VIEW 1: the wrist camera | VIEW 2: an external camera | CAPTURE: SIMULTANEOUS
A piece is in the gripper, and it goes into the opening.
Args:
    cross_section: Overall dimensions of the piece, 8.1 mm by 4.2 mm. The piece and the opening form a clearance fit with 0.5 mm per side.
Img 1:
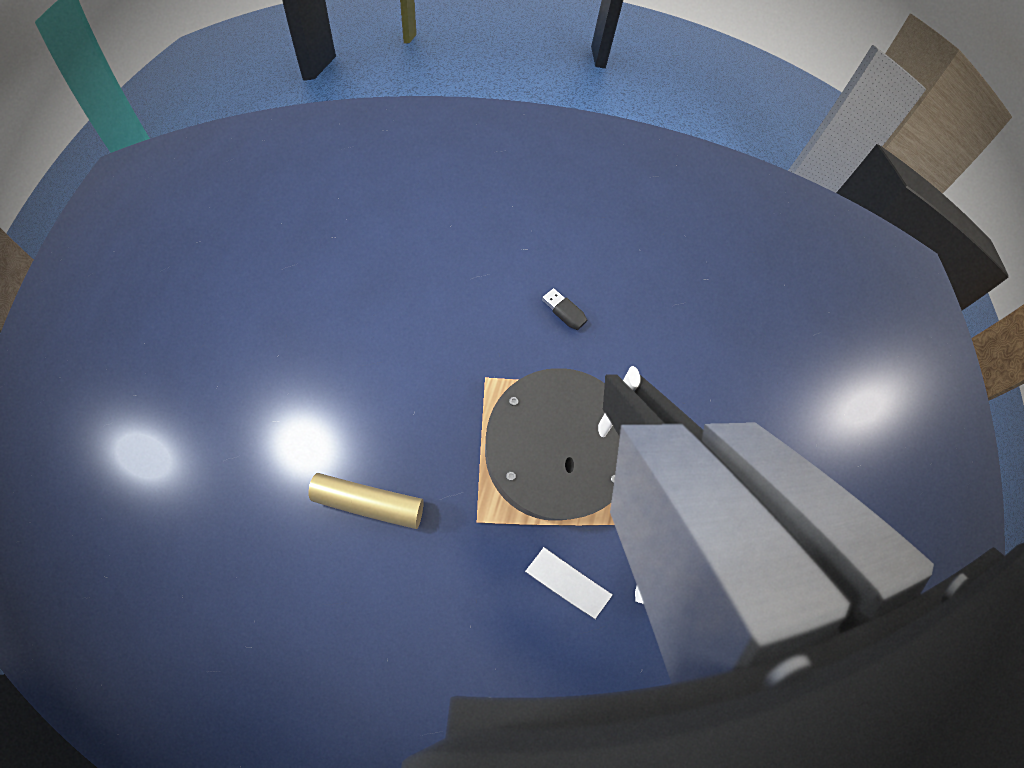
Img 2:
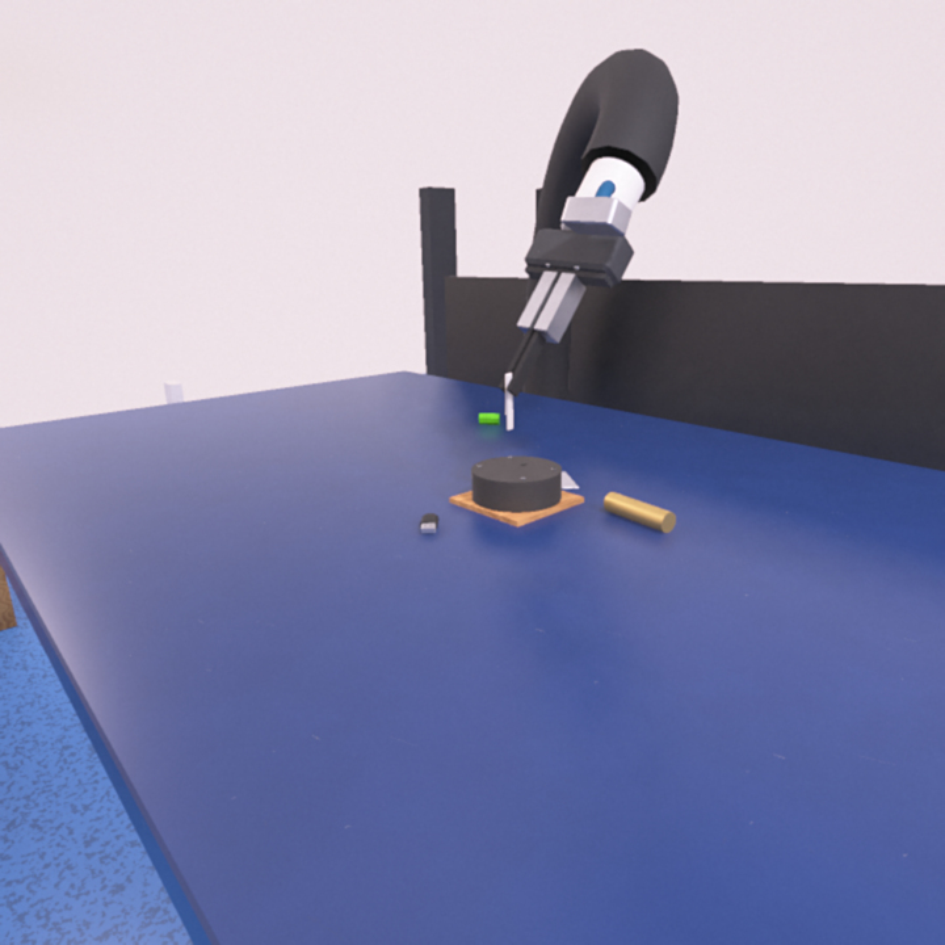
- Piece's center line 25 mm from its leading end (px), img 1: (615, 408)
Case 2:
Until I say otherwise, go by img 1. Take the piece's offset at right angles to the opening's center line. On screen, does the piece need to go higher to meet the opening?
No
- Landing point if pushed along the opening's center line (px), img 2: (510, 465)
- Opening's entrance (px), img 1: (569, 465)
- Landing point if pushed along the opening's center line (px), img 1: (583, 445)
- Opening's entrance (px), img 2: (523, 464)
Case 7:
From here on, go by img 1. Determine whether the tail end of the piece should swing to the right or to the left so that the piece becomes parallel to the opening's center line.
Right
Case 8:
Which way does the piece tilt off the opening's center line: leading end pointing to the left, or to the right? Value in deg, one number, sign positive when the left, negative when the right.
-4
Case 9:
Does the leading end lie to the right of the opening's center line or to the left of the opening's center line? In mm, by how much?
8.3 mm right
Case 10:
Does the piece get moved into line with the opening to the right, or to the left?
left
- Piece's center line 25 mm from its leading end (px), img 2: (509, 403)
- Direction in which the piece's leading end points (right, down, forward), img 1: [-0.01, 0.45, 0.89]
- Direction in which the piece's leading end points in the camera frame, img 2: [0.04, 0.91, 0.41]
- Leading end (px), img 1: (602, 429)
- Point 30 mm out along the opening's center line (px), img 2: (524, 435)
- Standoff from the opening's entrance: 37.1 mm
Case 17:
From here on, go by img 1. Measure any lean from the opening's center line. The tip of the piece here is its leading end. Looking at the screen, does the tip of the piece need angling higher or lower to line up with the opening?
Higher
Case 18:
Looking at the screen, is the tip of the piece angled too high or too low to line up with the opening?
Too low
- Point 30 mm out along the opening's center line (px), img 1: (583, 455)
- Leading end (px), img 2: (509, 428)
